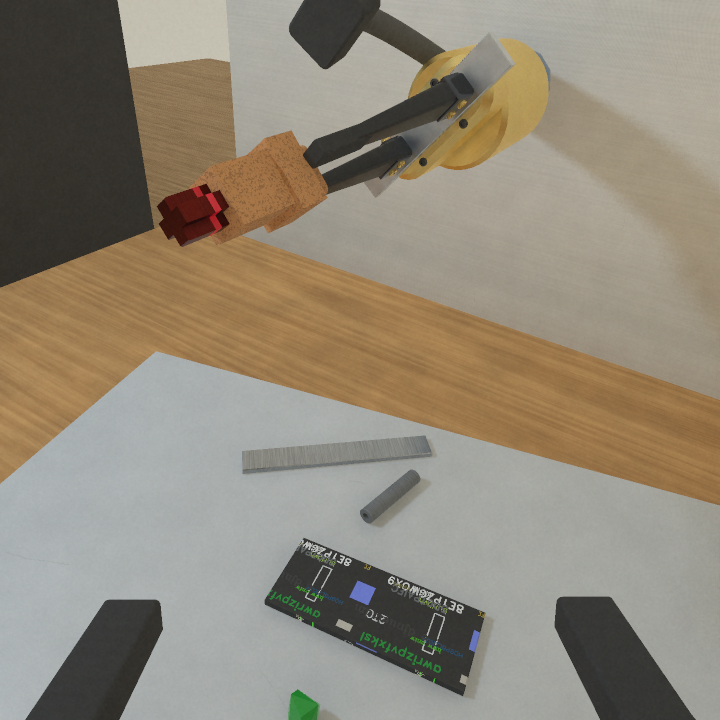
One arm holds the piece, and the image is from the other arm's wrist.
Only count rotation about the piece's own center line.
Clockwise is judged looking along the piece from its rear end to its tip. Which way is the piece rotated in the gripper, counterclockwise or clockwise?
counterclockwise

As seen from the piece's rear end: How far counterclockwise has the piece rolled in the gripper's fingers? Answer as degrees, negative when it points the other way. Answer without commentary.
10

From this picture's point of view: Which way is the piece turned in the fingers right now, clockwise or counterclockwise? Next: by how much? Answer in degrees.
10° clockwise

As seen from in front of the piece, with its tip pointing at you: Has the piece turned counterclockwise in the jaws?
no
